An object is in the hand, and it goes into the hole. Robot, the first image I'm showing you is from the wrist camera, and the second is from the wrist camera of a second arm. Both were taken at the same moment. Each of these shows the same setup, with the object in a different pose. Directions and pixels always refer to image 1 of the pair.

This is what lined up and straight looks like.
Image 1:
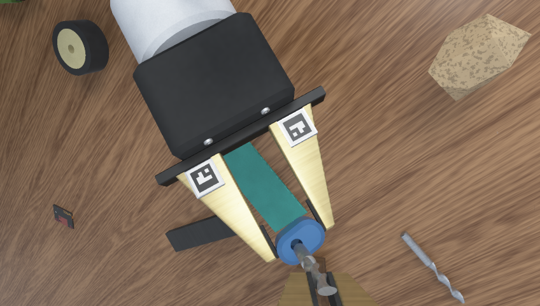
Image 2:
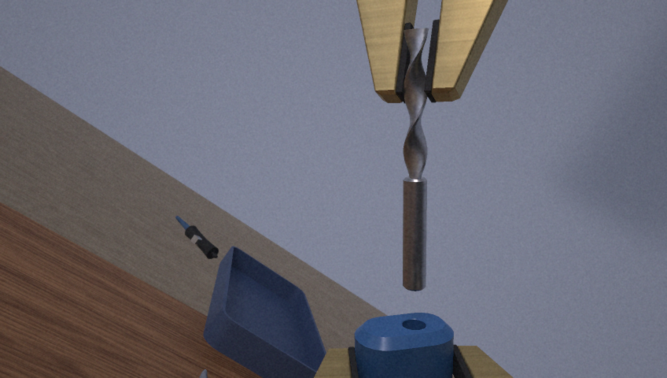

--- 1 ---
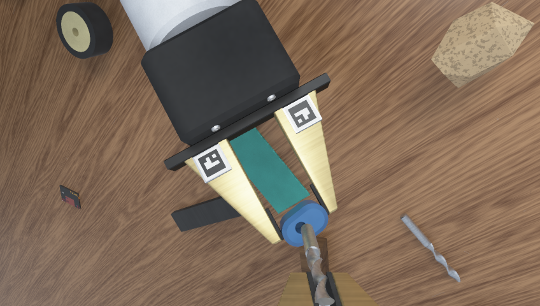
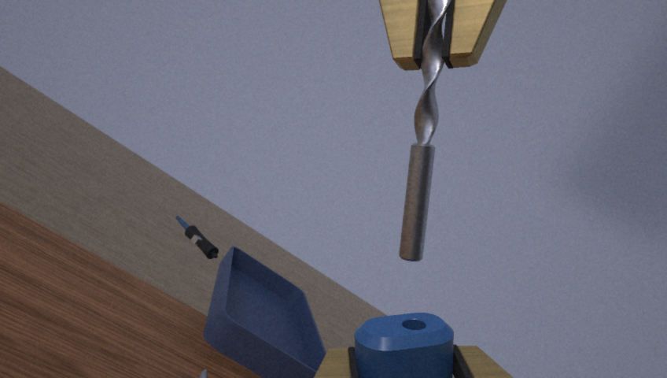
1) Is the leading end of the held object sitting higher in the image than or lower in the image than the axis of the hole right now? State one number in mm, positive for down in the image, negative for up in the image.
-3.2
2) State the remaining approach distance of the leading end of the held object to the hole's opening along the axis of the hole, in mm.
19.3 mm
